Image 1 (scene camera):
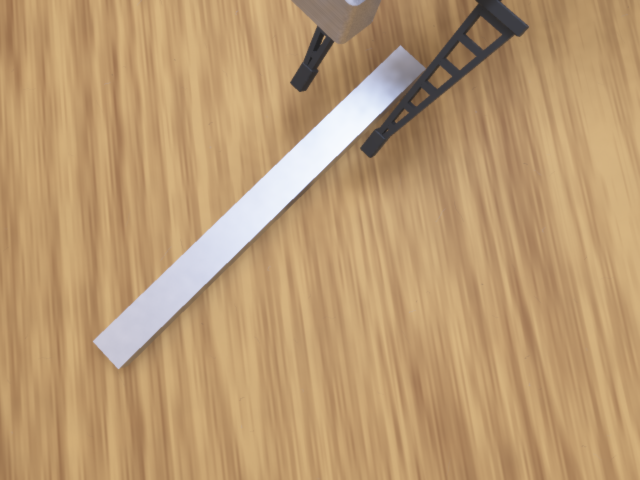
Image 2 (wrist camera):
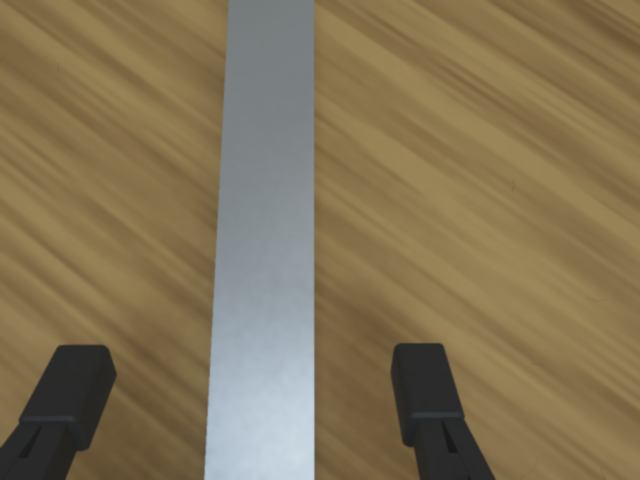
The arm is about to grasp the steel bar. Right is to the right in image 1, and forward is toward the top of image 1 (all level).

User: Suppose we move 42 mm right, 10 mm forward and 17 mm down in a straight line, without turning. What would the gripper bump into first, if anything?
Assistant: Nothing
